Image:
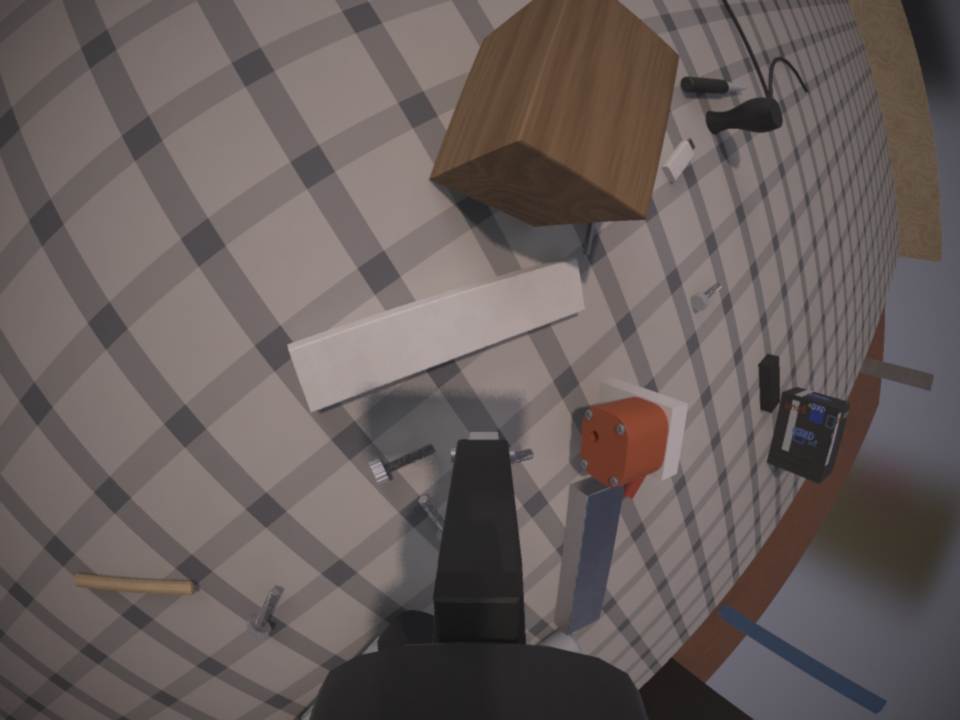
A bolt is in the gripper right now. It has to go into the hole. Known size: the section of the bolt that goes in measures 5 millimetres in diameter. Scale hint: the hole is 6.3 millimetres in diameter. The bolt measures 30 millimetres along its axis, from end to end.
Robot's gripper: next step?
It's lined up and straight, so slide it straight in.

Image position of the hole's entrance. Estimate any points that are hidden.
[594, 436]

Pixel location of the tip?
[531, 453]

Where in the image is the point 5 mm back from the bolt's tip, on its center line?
[521, 456]

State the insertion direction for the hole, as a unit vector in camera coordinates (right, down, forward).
[0.88, -0.11, 0.46]

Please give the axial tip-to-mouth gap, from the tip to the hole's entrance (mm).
37.2

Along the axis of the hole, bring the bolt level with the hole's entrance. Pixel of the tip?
[593, 436]

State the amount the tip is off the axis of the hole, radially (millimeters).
0.4
